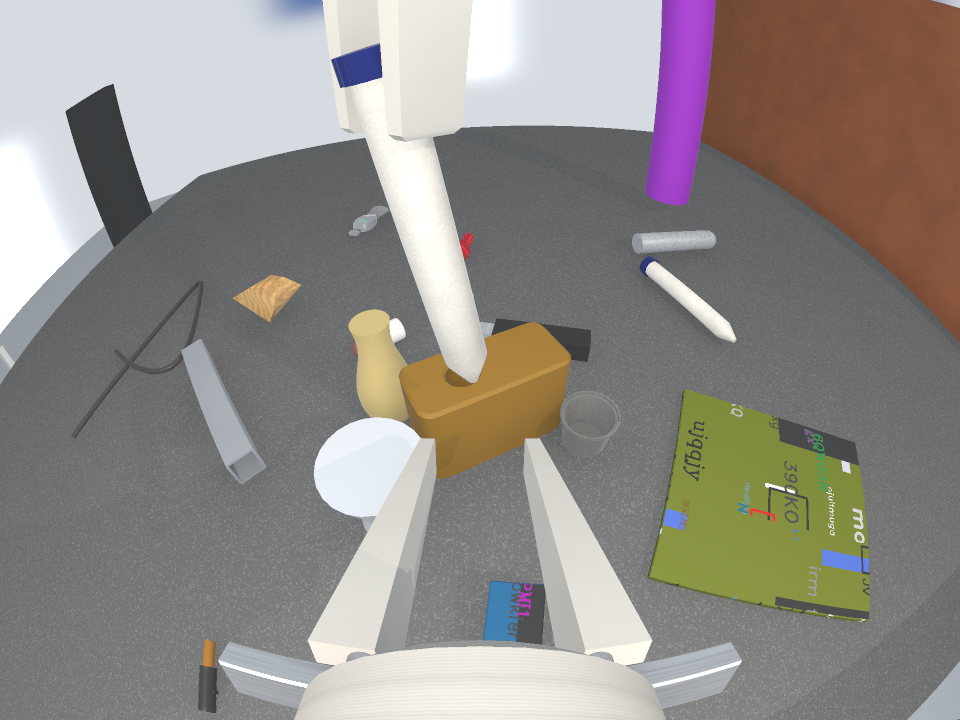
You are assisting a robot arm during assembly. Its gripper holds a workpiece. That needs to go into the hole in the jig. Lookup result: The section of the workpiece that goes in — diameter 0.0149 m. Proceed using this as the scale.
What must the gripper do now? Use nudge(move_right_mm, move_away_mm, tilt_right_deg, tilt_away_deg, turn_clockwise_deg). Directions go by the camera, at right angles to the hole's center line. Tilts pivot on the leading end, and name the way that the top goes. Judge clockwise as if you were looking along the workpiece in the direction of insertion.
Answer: nudge(-4.4, 30.8, 9, 4, 0)
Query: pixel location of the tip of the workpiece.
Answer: [473, 379]
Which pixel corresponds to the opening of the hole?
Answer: [461, 372]
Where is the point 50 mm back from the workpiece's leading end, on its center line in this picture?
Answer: [439, 269]
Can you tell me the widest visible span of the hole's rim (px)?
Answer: 33 px
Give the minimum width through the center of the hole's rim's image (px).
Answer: 24 px
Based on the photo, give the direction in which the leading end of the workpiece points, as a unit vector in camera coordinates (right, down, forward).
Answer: [0.18, 0.65, 0.74]
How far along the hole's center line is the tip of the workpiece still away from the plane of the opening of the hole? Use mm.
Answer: 27 mm
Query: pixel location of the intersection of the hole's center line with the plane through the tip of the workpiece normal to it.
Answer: [457, 327]
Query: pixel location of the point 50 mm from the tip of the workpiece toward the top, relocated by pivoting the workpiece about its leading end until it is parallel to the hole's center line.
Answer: [466, 258]
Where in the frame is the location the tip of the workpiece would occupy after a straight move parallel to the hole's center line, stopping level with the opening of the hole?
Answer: [475, 424]
